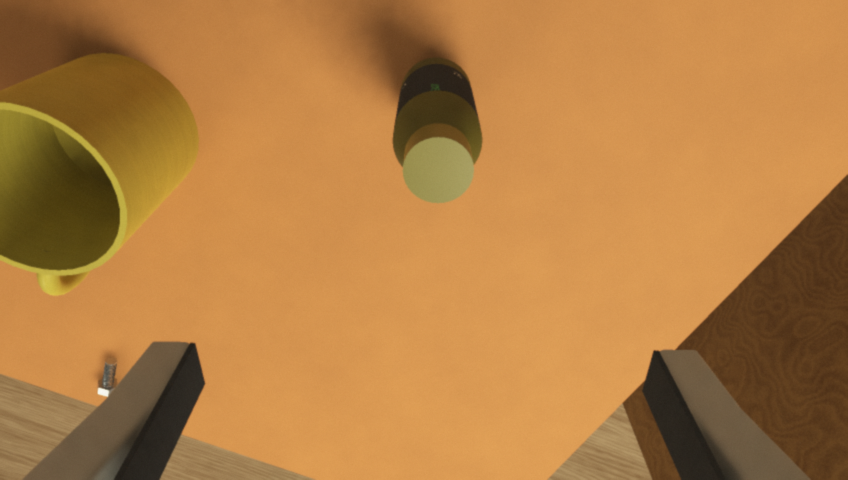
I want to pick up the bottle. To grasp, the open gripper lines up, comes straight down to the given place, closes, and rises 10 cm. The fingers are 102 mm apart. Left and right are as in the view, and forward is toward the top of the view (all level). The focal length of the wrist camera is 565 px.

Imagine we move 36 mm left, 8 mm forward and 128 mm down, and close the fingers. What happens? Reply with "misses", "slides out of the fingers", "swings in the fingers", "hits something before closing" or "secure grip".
hits something before closing

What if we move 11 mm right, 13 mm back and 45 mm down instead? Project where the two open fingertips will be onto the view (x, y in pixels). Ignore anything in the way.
[296, 293] and [627, 298]

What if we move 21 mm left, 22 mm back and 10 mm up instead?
[113, 465] and [550, 472]

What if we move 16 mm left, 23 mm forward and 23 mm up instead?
[39, 352] and [624, 362]

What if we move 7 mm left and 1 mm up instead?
[166, 365] and [616, 372]
